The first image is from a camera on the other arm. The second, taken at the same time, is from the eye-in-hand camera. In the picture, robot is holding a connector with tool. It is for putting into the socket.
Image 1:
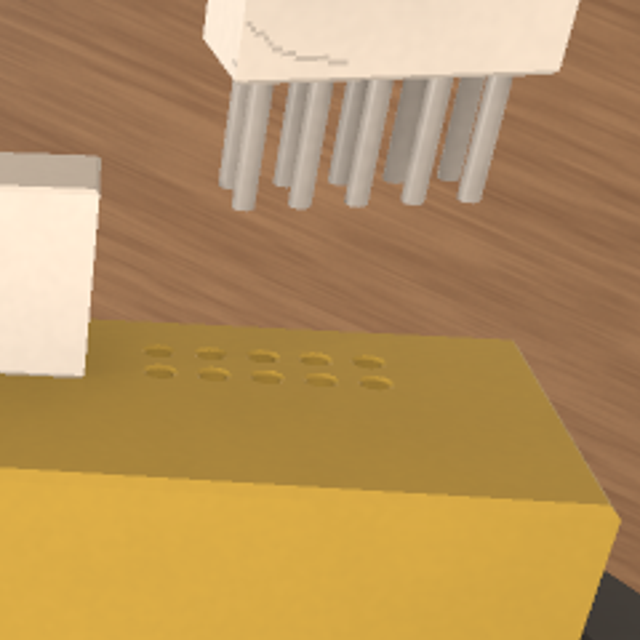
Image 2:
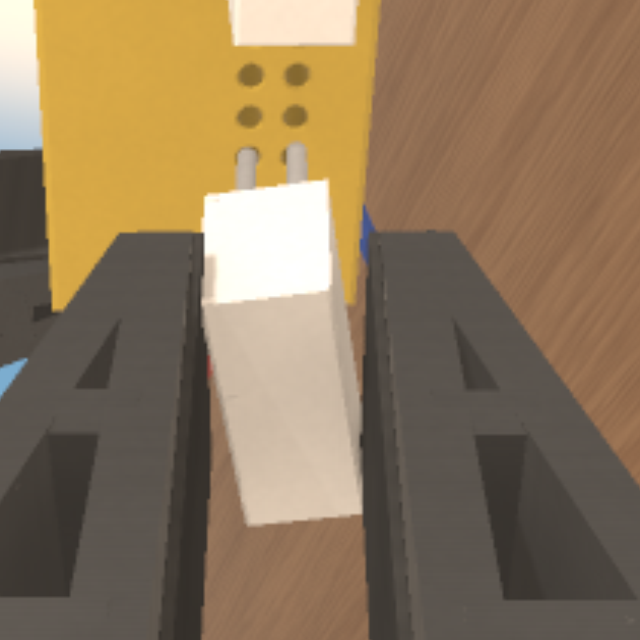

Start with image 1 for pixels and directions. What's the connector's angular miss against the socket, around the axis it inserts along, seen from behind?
11 degrees counterclockwise

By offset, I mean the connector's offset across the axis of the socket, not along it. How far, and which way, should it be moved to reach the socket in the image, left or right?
3 mm left

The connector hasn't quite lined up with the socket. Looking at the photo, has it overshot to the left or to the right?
It has overshot to the right.

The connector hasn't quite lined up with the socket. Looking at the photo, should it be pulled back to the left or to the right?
It should be pulled back to the left.

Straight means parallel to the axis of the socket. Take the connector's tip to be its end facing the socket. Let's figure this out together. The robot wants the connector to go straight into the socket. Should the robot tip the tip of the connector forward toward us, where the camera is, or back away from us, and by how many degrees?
Forward toward us, 5 degrees.

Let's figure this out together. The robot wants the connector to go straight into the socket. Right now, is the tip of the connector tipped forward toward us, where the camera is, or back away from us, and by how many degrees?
Back away from us, 5 degrees.

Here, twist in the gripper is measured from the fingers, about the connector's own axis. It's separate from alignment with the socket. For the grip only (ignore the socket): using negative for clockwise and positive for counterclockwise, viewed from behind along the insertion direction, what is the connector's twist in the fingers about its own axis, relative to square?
8°
